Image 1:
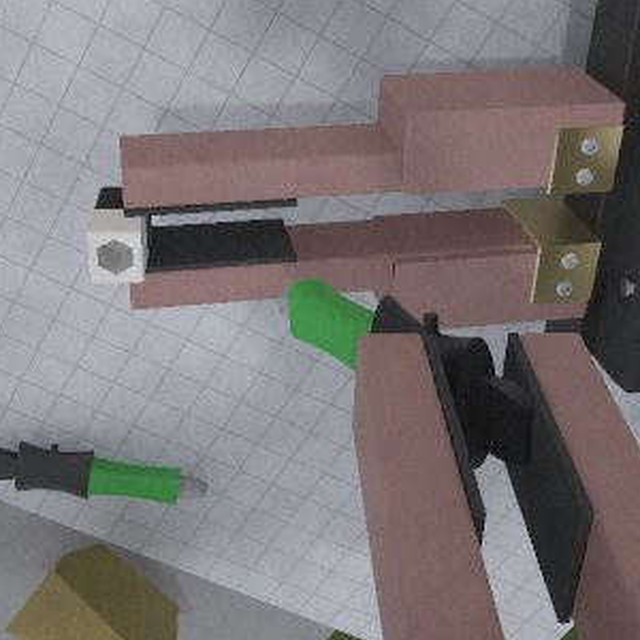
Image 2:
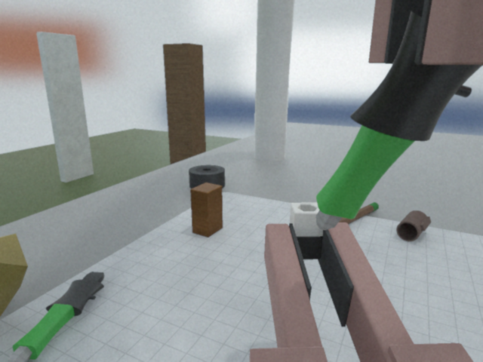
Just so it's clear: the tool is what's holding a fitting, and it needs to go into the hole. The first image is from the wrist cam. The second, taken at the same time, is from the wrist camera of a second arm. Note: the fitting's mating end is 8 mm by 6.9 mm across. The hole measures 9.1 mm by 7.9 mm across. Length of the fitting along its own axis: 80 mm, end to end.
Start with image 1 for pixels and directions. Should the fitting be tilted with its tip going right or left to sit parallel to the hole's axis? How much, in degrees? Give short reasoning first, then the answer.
Tip at (284, 296)
50 mm back along its center line: (414, 369)
If it were straight, that would be at (294, 449)
The difference has a component of 111.7 px right
At about 5.68 px/mm, that's 111.7 / 5.68 = 19.7 mm
Its rear end leans asin(19.7 / 50) = 23° that way, so its tip points left
Final answer: Right, 23°

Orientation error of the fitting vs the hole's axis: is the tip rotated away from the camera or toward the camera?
Away

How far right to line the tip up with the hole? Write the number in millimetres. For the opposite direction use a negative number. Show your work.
Tip at (284, 296), hole at (115, 258)
Gap along the axis ≈ 9.9 mm
Pushed straight in, it lands at (283, 273)
Its miss has a component of 169.1 px right
Scale that way ≈ 4.44 px/mm
Offset = 169.1 / 4.44 = 38.1 mm
Final answer: -38.1

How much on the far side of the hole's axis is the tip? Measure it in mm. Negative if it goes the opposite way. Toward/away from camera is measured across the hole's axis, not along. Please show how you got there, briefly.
Image 1: tip at (284, 296), hole at (115, 258)
Image 2: tip at (321, 225), hole at (307, 207)
Let g be the gap along the axis, d the offset away from image 1's camera, and s the offset to the right in image 1
s ≈ 38.1 mm
In image 1 it looks -0.4 mm out along the axis: 0.51 g + 0.85 d - 0.15 s = -0.4
In image 2 it looks -5.8 mm out along the axis: 0.92 g - 0.05 d - 0.39 s = -5.8
Solving: g = 9.9 mm, d = 0.3 mm
Final answer: 0.3
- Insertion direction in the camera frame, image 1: [-0.04, -0.48, 0.88]
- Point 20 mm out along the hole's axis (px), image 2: (310, 164)
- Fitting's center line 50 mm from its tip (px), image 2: (410, 99)
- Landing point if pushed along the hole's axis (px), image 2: (319, 251)

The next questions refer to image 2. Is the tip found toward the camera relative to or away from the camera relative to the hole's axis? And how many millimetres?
Toward, 37.6 mm

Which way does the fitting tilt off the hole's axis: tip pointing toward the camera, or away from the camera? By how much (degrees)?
Away, 21°

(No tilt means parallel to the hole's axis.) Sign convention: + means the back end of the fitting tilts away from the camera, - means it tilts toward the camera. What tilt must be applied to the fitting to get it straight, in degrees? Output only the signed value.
+21
